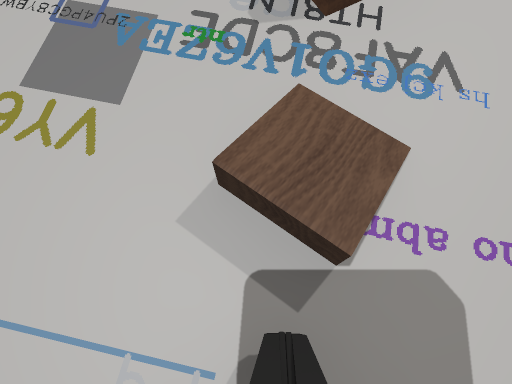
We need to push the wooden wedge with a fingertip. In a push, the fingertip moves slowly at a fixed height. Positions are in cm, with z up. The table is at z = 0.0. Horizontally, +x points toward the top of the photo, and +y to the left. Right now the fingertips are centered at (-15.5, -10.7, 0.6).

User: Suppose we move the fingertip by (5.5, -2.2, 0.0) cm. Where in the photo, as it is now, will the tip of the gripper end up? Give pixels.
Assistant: (335, 193)

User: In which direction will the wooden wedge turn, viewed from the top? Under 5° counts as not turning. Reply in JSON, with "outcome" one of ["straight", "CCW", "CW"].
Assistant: {"outcome": "CCW"}

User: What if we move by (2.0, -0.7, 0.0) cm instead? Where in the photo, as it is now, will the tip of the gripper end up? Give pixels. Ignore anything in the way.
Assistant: (300, 282)
